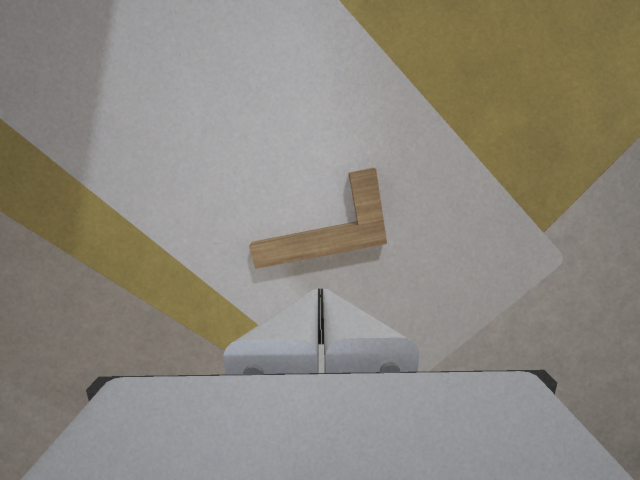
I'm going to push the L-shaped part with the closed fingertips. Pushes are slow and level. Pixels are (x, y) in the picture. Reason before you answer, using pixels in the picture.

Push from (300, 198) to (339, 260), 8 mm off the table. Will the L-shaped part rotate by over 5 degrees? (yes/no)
Center of mass: (330, 230)
Looking along the push, its line passes 7 mm right of the center of mass.
Pushing on the right turns it counterclockwise.
Answer: yes
